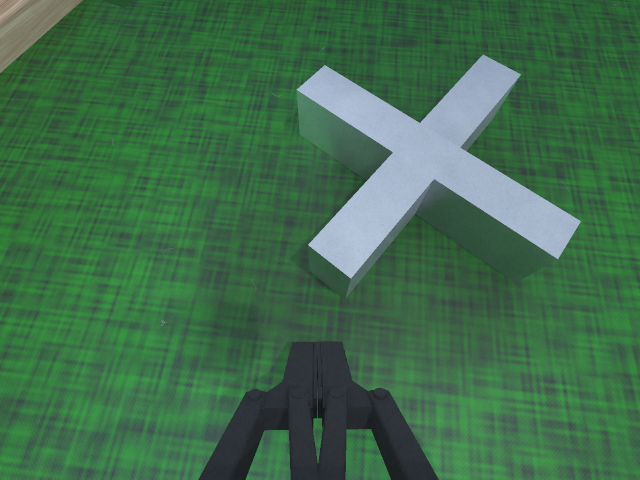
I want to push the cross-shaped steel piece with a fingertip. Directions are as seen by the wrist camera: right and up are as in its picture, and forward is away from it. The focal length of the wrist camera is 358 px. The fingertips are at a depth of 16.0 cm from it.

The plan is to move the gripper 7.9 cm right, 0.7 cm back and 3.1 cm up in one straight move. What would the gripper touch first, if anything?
Nothing
